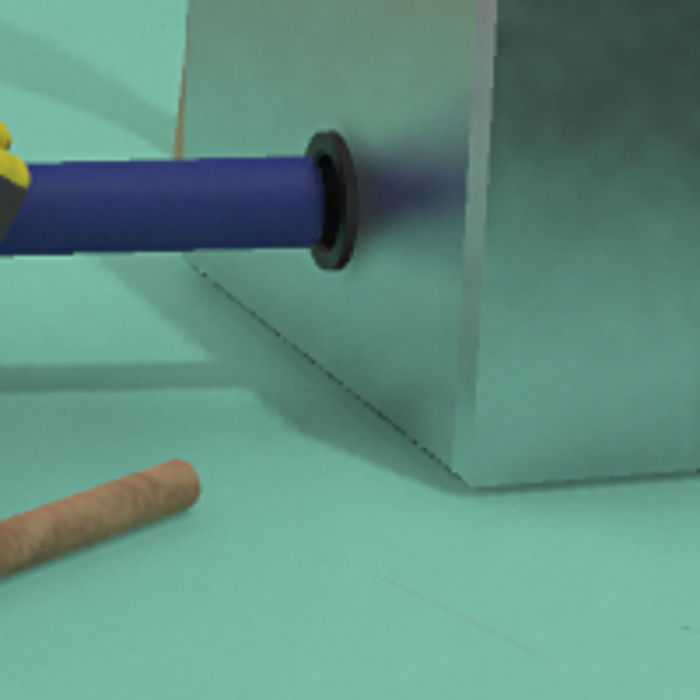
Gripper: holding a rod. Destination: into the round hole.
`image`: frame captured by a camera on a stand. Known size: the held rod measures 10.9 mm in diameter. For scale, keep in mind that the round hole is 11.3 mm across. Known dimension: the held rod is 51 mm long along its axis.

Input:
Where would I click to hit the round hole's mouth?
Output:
[323, 201]
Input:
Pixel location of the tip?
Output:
[317, 201]
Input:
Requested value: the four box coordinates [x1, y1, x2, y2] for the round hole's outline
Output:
[307, 153, 339, 248]
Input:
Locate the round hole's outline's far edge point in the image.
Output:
[307, 202]
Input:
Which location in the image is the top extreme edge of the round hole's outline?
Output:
[321, 153]
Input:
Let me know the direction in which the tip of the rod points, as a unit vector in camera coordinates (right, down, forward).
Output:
[0.99, -0.05, 0.13]
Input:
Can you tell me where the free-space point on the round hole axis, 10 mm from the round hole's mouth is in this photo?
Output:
[244, 205]
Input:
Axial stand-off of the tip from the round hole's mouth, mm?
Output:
0.8 mm
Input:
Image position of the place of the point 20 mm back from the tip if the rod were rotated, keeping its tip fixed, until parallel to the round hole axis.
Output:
[157, 210]
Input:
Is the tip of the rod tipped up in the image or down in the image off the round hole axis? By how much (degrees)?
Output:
2° down
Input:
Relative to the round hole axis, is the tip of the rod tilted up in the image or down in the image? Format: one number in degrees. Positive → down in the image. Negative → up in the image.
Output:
2
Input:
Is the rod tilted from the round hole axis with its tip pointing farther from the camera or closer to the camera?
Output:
closer
